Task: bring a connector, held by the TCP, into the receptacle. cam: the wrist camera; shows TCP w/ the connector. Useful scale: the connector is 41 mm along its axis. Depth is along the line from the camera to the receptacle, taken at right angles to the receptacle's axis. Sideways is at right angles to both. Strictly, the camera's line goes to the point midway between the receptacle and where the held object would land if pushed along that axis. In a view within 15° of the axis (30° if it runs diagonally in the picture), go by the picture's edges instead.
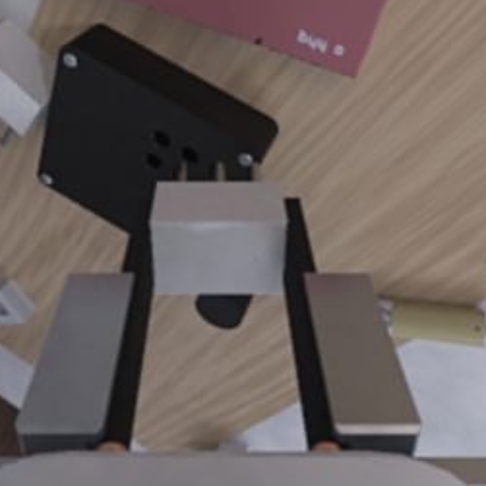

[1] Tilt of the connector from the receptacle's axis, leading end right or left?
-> Left
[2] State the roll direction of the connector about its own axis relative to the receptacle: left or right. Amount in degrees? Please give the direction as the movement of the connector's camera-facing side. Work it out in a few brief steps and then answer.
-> Across its leading end, its midline runs from (178, 184) to (258, 184)
Matched to the receptacle, that would run from (181, 171) to (255, 197)
So it's rolled about 22° left
Answer: 22° left
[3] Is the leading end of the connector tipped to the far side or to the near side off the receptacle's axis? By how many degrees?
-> 17° to the far side
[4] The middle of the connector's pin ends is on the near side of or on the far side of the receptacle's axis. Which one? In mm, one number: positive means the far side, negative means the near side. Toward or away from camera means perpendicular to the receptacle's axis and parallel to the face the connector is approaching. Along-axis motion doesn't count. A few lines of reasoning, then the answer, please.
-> Leading end at (218, 184), receptacle at (183, 167)
Gap along the axis ≈ 14.1 mm
Pushed straight in, it lands at (233, 161)
Its miss has a component of 32.9 px to the near side
Scale that way ≈ 2.01 px/mm
Offset = 32.9 / 2.01 = 16.4 mm
Answer: -16.4
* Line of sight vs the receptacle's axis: 44°
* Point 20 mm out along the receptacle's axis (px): (160, 198)
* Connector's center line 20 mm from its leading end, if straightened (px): (195, 220)
